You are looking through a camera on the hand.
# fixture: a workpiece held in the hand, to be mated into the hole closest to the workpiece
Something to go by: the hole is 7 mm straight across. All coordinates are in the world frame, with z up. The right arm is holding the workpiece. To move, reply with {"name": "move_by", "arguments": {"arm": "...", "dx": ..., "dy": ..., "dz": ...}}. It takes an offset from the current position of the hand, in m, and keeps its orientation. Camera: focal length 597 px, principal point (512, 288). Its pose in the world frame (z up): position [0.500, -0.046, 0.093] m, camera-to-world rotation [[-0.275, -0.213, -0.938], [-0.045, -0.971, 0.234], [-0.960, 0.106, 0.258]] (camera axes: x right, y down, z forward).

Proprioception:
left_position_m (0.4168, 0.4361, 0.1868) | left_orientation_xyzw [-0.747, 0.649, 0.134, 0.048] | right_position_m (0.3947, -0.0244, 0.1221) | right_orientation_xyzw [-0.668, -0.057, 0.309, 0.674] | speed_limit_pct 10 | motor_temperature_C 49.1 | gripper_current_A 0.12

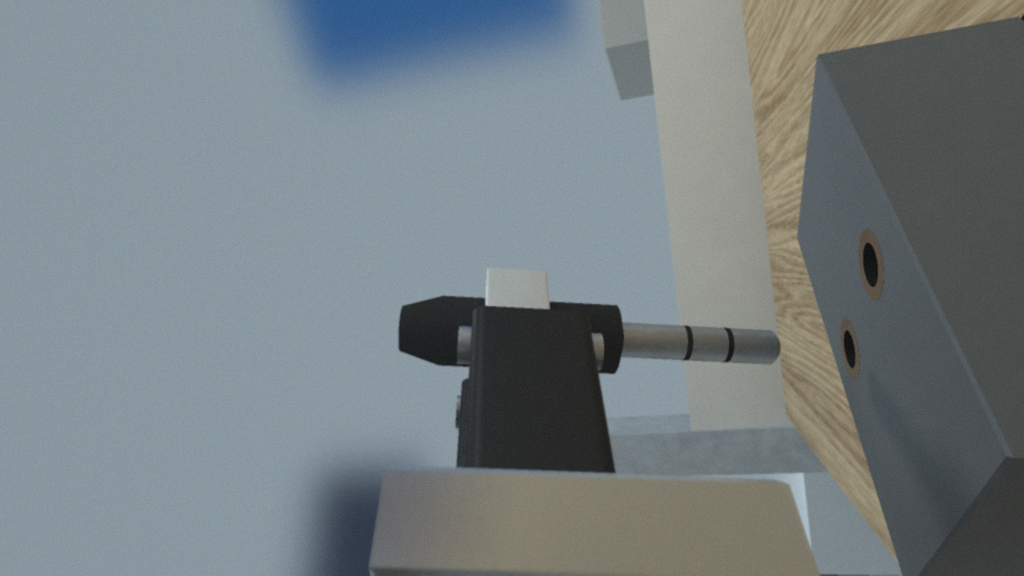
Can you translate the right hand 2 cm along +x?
{"name": "move_by", "arguments": {"arm": "right", "dx": 0.0200, "dy": 0.0000, "dz": 0.0000}}
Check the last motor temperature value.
49.1 C
